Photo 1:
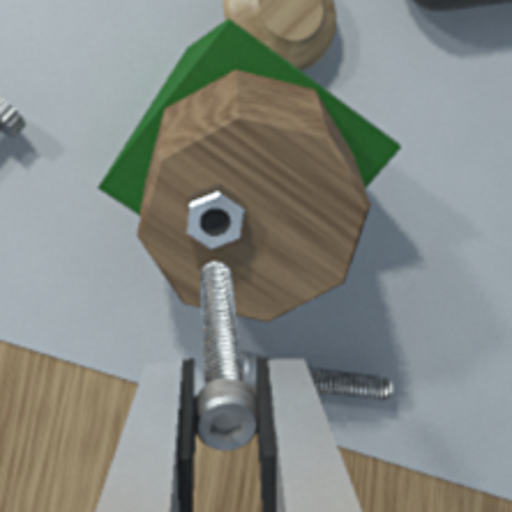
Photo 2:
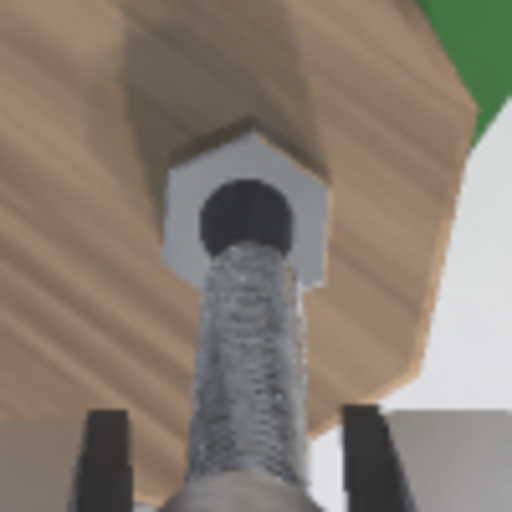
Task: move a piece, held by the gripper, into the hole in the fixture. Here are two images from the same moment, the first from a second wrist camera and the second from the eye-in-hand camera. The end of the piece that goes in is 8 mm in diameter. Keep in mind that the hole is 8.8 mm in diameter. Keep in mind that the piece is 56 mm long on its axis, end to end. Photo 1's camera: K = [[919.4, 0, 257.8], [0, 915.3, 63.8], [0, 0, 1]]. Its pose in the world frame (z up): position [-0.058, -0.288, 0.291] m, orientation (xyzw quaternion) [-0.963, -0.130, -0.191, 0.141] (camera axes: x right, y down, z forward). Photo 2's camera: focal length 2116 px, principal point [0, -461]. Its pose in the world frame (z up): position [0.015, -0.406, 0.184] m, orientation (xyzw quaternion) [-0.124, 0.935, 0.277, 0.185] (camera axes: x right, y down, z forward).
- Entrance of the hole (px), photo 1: [215, 222]
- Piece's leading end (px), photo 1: [215, 275]
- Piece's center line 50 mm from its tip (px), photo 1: [225, 406]
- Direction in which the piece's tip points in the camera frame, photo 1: [-0.08, -0.29, 0.95]
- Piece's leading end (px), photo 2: [252, 290]
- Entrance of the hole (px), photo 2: [247, 227]
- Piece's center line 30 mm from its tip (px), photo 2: [248, 442]
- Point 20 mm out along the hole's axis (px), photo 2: [253, 300]
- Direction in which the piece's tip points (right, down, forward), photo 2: [0.13, 0.02, 0.99]
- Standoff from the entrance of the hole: 25 mm
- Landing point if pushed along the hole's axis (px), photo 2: [244, 202]
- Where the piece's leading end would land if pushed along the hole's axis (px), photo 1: [215, 229]

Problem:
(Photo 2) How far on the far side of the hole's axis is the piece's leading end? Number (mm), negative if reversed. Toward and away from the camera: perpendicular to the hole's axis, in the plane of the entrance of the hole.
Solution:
-2

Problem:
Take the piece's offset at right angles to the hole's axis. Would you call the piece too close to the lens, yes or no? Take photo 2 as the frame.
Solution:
Yes
